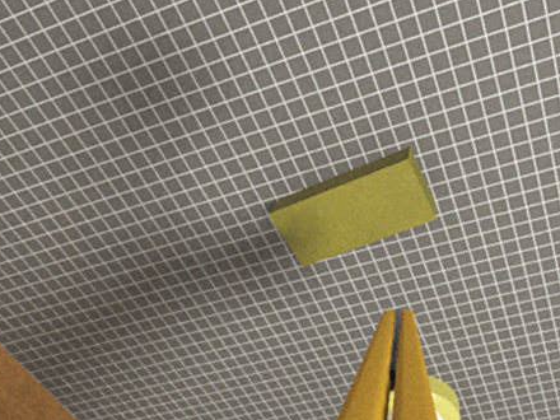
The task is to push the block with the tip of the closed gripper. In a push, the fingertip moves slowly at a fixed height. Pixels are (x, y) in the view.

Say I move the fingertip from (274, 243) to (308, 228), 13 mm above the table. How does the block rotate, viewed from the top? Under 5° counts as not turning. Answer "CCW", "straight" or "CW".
straight

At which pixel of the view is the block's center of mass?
(354, 208)
